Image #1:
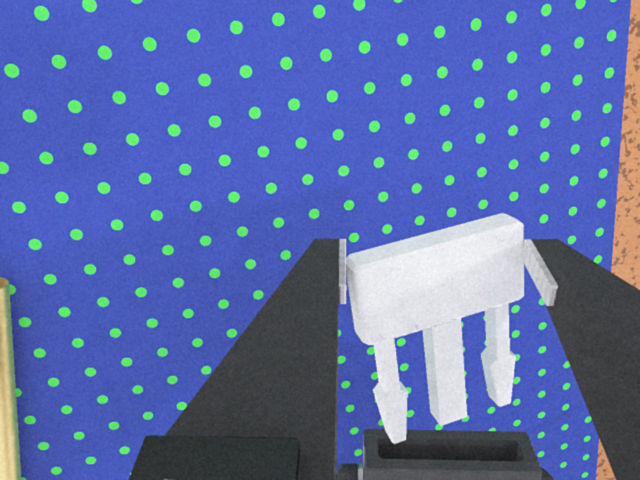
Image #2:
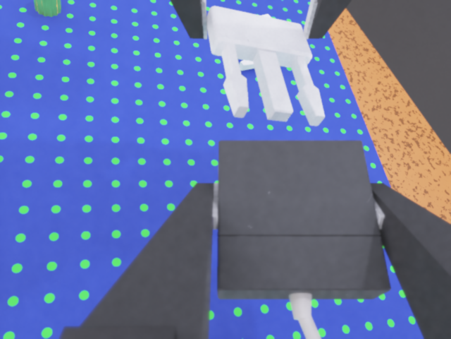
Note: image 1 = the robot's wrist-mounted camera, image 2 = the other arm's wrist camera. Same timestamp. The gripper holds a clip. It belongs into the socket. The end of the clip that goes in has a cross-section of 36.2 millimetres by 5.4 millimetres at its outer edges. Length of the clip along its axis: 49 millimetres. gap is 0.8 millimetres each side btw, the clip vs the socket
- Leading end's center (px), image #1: (448, 415)
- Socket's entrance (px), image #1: (449, 449)
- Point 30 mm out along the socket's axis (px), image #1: (460, 359)
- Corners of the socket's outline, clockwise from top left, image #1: (376, 437), (517, 440), (525, 461), (378, 458)
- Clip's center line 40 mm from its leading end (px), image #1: (437, 275)
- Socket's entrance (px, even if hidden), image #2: (287, 150)
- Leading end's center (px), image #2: (280, 116)
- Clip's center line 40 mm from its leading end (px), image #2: (258, 37)
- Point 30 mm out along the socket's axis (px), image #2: (281, 79)
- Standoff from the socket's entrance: 12.9 mm
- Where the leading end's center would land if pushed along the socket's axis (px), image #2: (283, 149)
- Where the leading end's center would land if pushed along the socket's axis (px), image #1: (444, 452)
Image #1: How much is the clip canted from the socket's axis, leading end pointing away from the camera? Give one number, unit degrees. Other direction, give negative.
-1.3
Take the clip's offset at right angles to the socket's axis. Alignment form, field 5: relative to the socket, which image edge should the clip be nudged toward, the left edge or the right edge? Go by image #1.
Right edge
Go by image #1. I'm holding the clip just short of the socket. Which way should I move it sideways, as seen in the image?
Right.
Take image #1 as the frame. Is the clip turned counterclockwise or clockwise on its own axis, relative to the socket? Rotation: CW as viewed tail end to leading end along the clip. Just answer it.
Counterclockwise
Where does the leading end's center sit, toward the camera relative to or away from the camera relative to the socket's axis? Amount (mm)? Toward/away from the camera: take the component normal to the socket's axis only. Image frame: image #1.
Toward, 1.4 mm
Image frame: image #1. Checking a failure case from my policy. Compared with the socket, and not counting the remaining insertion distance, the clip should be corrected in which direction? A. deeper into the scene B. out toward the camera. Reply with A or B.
A
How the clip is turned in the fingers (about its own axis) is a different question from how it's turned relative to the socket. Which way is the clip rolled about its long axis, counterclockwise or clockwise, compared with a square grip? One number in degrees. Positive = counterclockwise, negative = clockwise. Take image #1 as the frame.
18.7
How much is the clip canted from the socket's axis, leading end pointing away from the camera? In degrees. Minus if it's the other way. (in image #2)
-1.9
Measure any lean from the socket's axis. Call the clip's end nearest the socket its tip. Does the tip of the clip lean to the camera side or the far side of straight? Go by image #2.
It leans to the camera side, by 1.9°.
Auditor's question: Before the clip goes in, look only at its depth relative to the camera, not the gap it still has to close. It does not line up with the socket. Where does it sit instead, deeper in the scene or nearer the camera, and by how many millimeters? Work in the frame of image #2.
Nearer the camera, 1.3 mm
